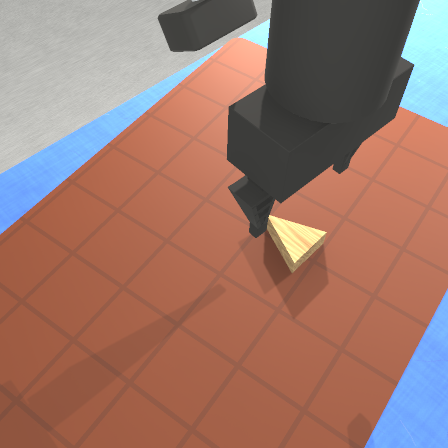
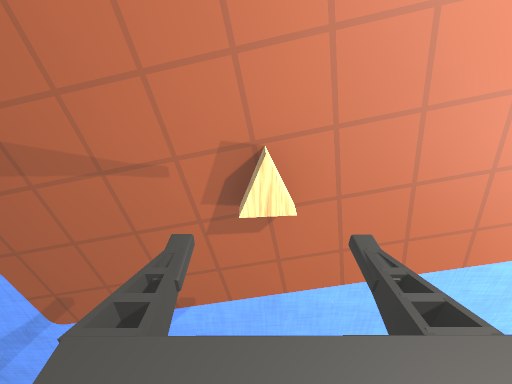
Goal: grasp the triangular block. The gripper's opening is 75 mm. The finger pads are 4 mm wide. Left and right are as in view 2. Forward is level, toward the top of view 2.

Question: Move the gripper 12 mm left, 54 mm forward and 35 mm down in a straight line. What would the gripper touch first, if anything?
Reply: Nothing
